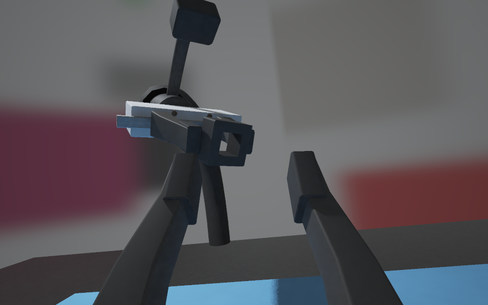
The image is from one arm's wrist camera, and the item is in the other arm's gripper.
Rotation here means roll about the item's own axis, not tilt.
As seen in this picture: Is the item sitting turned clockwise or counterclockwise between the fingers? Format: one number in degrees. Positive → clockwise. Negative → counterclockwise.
5

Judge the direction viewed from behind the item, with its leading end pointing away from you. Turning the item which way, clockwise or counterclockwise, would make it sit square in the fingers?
Clockwise

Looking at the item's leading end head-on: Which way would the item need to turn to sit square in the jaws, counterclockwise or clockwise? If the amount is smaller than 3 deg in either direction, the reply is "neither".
Counterclockwise

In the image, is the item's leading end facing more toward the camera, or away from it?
Toward
